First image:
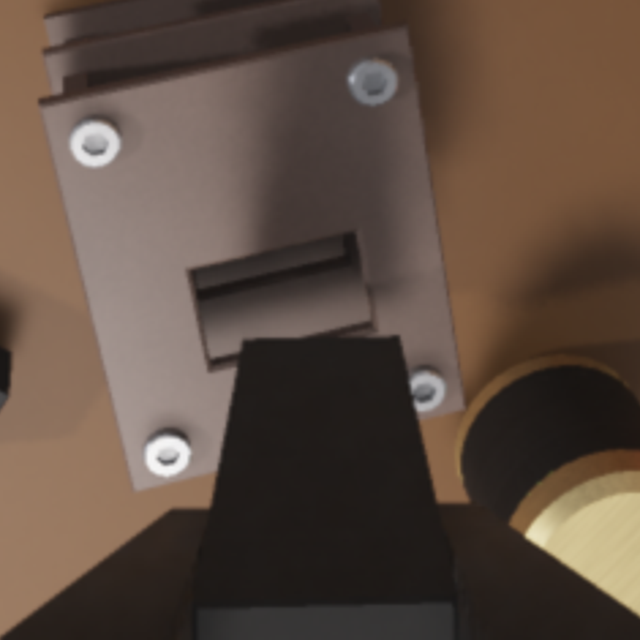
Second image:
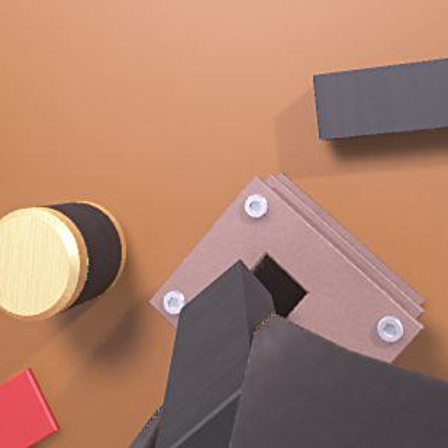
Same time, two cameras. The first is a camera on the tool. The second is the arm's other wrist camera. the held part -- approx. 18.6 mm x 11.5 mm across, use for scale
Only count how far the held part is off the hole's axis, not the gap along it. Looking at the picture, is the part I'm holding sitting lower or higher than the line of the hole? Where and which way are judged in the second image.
higher
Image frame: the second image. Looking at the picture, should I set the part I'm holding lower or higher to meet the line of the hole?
lower
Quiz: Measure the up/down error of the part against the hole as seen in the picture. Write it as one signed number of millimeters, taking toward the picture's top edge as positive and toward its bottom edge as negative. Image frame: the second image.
+2.5 mm
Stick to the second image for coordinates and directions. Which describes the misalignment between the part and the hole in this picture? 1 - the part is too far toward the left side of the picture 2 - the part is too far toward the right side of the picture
1
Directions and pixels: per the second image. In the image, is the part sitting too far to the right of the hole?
No
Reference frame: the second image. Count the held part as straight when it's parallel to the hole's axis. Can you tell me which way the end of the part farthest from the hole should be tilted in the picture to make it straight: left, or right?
Left
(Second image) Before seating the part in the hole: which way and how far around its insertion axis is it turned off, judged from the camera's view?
clockwise 10°
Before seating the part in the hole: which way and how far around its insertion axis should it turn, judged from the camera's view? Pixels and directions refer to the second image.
counterclockwise 10°
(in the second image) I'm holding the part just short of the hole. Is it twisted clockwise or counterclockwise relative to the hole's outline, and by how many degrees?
Clockwise, 10 degrees.
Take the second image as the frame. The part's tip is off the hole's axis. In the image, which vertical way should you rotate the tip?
Down
